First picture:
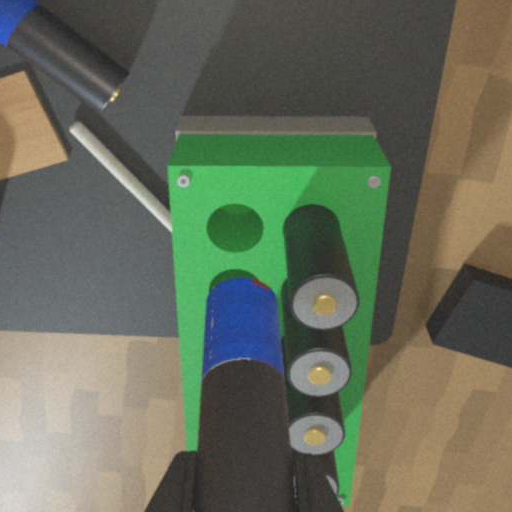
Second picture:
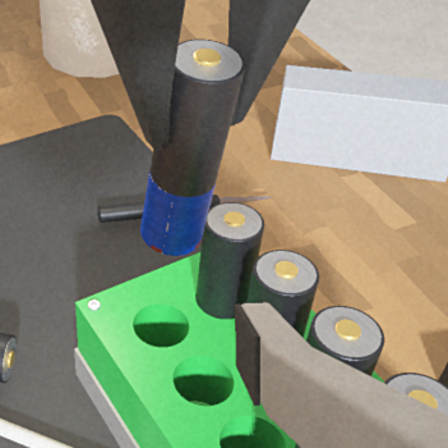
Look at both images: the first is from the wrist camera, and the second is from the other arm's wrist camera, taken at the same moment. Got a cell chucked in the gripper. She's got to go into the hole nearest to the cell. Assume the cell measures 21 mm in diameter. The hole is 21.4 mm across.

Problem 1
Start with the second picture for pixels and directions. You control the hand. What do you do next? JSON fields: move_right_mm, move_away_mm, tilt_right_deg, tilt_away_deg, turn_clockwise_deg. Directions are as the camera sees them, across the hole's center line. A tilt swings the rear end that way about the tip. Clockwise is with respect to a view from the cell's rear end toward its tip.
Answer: {"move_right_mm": -1.3, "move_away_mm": -4.0, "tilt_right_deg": -5, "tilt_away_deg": 4, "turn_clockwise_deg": 0}
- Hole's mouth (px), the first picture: (235, 229)
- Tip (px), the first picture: (241, 302)
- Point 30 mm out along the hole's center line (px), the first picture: (232, 279)
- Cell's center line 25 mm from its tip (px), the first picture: (242, 376)
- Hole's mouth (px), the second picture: (160, 325)
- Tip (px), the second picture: (170, 233)
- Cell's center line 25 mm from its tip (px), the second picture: (181, 180)
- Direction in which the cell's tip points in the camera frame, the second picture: [-0.03, 0.69, 0.73]
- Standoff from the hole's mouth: 44.1 mm
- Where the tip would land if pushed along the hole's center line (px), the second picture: (165, 317)
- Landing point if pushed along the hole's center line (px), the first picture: (244, 223)
